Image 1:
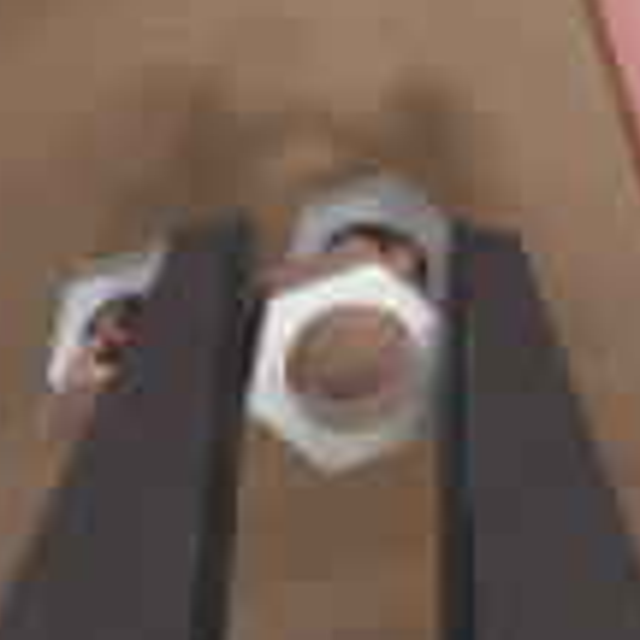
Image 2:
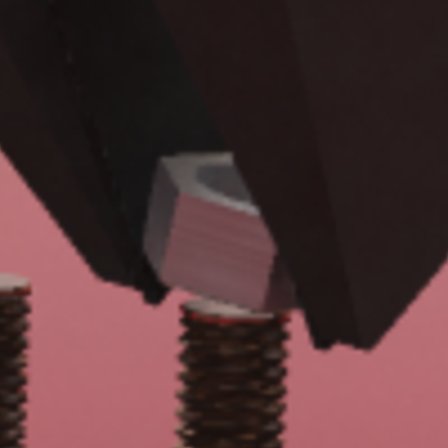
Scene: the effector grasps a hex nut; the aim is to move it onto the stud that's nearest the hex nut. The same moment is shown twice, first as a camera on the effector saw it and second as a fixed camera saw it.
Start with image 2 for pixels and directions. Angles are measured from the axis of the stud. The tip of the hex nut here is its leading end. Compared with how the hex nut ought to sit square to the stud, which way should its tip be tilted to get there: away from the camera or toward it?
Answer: Toward it
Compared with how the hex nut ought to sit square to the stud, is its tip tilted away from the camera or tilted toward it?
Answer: Away from the camera
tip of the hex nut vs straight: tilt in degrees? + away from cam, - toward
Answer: +8°
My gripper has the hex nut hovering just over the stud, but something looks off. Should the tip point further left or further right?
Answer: Further right.
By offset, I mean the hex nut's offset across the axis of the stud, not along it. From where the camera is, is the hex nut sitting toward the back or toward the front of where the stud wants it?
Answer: back
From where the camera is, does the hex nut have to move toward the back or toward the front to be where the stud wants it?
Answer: front
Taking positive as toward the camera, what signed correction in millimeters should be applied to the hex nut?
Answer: +1.3 mm
